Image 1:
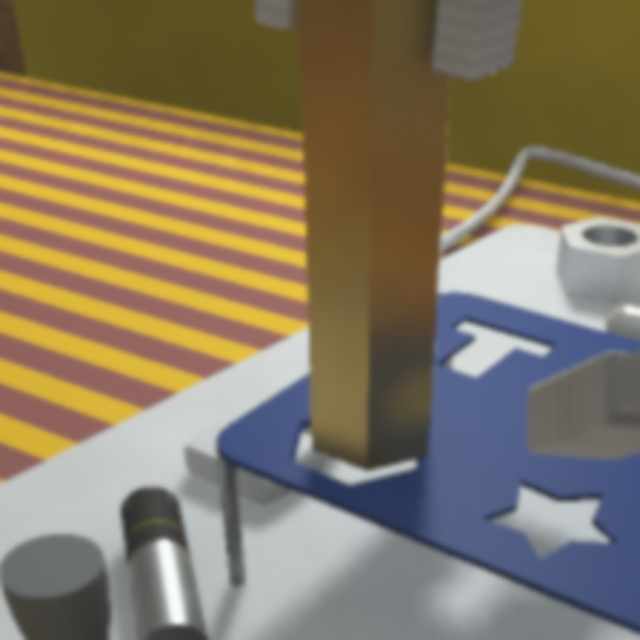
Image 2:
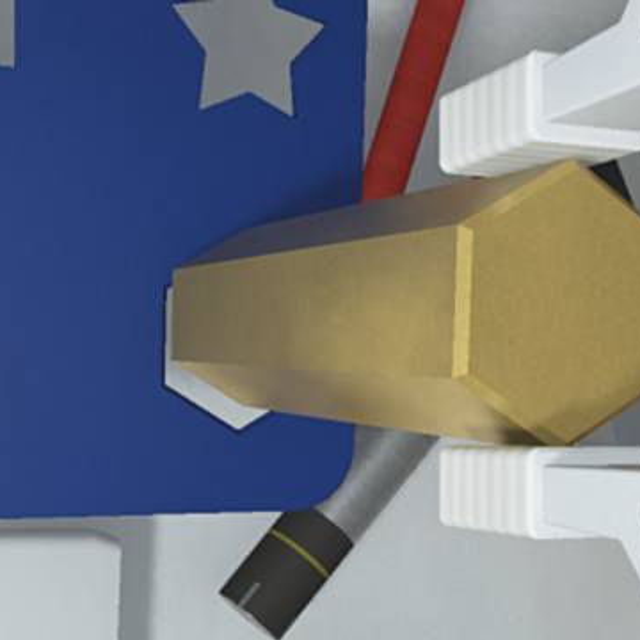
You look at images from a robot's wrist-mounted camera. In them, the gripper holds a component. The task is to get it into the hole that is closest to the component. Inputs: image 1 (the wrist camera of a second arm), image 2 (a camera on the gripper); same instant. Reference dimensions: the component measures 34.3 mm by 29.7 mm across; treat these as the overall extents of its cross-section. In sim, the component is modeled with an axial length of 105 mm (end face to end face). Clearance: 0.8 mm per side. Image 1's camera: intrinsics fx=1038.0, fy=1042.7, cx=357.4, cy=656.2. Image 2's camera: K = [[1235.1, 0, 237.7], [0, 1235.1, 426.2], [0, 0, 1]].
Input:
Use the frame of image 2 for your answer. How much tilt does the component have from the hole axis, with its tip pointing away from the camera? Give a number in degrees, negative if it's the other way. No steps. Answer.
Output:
0
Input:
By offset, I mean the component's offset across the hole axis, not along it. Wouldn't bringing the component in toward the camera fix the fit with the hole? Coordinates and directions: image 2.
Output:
No
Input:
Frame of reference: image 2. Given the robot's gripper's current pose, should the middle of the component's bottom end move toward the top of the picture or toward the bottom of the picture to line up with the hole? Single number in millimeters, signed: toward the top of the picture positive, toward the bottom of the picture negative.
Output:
-4.1
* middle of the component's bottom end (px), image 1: (372, 439)
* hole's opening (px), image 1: (357, 443)
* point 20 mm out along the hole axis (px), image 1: (357, 373)
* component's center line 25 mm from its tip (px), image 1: (373, 349)
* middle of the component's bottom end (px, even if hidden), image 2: (242, 317)
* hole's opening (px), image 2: (243, 338)
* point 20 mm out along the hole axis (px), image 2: (283, 339)
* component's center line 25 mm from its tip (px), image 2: (294, 316)
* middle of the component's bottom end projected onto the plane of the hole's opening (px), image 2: (238, 318)
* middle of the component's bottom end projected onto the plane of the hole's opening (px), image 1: (372, 446)
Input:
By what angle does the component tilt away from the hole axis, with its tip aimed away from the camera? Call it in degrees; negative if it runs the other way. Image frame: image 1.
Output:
0
